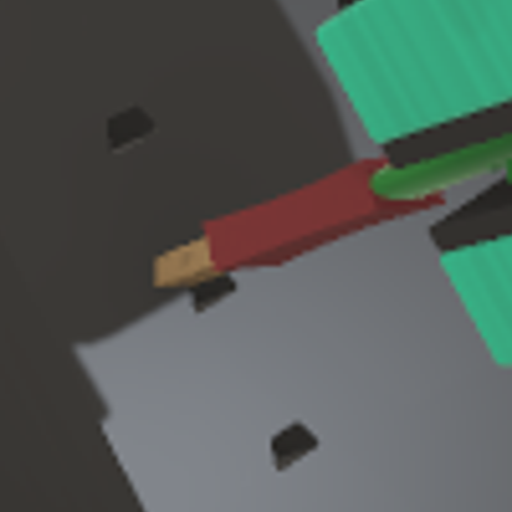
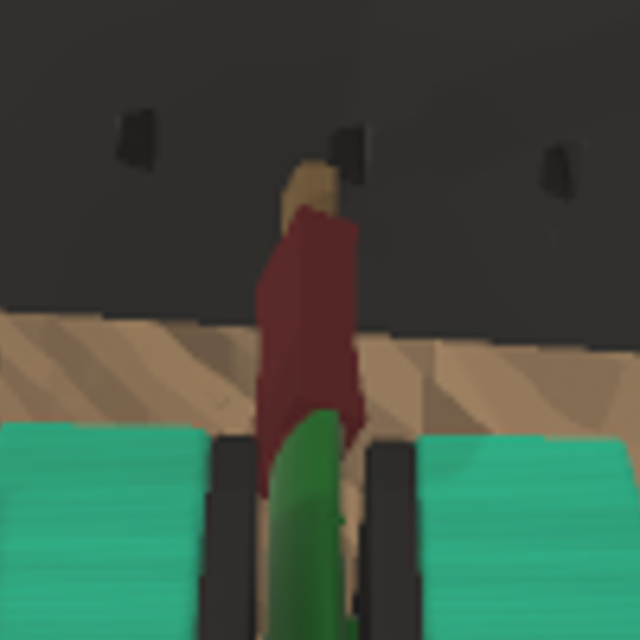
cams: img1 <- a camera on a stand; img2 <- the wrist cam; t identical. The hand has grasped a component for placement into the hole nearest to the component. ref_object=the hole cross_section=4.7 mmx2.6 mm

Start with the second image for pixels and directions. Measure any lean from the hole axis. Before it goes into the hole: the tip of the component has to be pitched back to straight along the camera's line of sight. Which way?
Toward the lens

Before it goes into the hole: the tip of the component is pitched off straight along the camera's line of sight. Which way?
Away from the lens

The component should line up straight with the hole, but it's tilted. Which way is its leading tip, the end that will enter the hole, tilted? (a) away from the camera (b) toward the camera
a

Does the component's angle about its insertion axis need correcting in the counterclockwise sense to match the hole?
Yes.

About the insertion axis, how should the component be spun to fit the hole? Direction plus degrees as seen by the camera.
CCW 19°

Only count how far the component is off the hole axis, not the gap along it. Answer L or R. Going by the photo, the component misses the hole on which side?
L

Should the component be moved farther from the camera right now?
No

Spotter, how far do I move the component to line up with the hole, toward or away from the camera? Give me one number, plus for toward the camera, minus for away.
+2.3 mm
